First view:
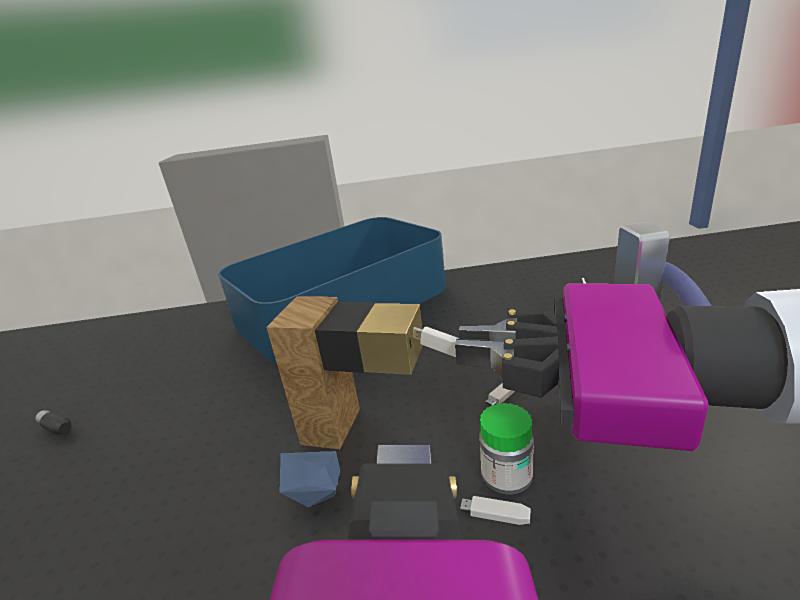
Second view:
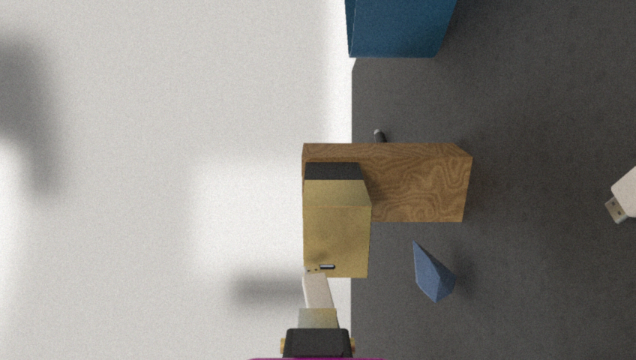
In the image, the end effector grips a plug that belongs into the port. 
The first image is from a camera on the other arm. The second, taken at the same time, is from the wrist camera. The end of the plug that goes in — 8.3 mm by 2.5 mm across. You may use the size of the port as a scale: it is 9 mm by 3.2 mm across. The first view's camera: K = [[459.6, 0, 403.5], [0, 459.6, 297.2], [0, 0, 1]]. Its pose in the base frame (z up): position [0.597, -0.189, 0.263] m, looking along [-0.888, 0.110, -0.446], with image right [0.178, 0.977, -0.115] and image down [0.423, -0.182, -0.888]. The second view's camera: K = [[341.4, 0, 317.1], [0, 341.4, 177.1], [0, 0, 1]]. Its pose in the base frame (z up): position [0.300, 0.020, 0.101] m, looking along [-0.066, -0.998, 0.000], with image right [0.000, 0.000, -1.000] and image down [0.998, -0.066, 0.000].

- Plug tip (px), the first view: (413, 331)
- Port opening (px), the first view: (410, 343)
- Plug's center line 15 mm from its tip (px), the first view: (433, 339)
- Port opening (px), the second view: (326, 266)
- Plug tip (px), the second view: (311, 266)
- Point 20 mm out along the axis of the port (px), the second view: (327, 293)
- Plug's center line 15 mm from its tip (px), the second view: (316, 291)
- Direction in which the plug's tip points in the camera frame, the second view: [-0.19, -0.57, 0.80]
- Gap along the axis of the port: 2.7 mm
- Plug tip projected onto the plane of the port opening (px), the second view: (311, 263)
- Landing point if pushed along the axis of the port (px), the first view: (409, 331)
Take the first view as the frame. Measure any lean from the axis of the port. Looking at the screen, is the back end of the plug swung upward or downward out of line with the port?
downward
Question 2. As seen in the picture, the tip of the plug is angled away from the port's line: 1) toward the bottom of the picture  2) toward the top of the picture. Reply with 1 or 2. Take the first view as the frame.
2
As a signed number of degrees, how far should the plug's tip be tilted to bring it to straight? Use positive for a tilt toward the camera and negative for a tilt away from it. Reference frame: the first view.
+6°
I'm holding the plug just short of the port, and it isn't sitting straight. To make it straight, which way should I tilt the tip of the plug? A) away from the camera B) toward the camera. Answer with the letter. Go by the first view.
B
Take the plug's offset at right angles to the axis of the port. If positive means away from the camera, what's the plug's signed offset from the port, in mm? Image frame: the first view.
-2.5 mm
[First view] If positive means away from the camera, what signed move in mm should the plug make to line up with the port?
+2.5 mm
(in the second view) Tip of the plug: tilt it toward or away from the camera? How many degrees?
Away, 14°
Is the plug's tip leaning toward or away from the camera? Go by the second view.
It's leaning toward the camera.
